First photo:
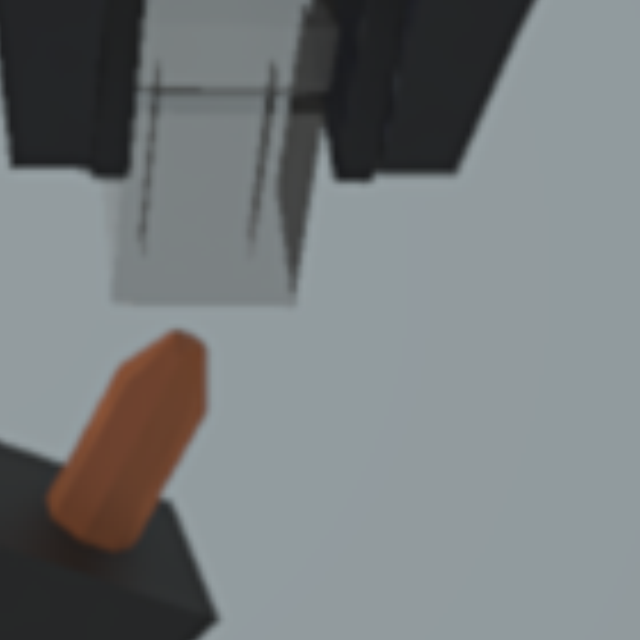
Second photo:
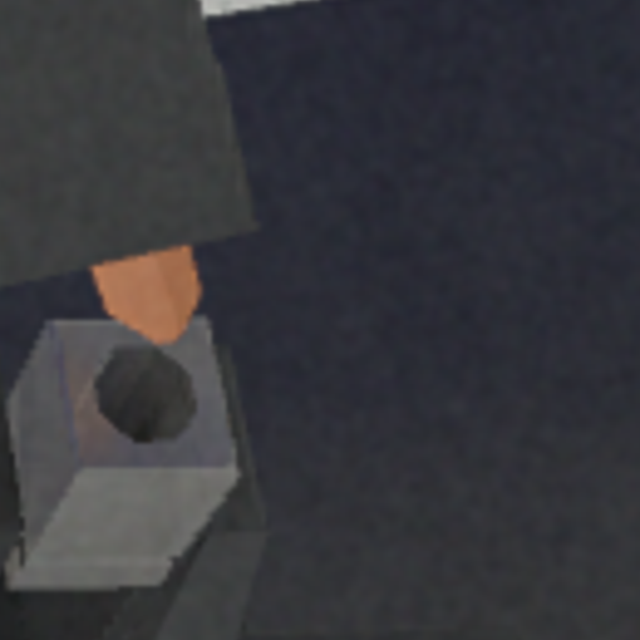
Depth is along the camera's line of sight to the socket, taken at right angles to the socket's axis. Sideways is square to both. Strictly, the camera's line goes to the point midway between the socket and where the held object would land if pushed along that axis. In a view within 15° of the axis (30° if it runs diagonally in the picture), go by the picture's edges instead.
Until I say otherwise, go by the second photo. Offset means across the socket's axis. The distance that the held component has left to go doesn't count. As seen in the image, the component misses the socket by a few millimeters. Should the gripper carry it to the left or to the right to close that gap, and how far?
To the right, 1.1 mm

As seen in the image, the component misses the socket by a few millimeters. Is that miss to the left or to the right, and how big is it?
To the left, 1.1 mm

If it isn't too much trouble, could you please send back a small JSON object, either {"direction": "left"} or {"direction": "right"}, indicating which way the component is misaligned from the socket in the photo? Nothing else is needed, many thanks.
{"direction": "left"}

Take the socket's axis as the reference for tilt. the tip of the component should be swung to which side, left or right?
left

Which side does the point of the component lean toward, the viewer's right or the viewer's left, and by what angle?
The viewer's right, 31°

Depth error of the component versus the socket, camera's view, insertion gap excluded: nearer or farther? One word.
farther

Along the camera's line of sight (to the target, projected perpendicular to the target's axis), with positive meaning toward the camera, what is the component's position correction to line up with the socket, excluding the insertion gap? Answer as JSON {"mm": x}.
{"mm": 1.5}

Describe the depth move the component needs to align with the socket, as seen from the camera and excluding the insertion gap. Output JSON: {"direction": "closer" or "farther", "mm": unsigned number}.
{"direction": "closer", "mm": 1.5}
